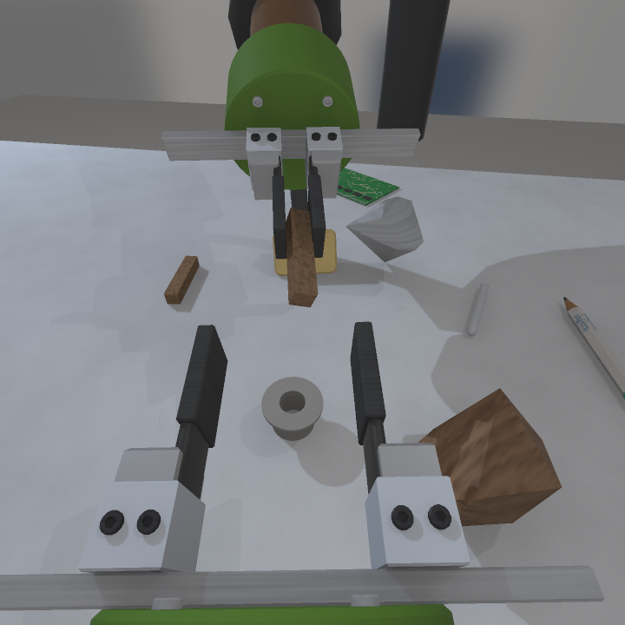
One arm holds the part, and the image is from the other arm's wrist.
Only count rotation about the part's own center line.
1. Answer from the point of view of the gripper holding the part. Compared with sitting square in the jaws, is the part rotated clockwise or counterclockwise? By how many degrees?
17 degrees counterclockwise

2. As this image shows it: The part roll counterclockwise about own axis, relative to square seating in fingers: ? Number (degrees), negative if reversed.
-17

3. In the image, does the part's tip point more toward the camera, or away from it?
Toward

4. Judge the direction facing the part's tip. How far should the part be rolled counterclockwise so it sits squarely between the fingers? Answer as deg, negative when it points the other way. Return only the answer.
17

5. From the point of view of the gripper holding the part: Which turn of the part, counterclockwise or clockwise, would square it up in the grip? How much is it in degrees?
17 degrees clockwise
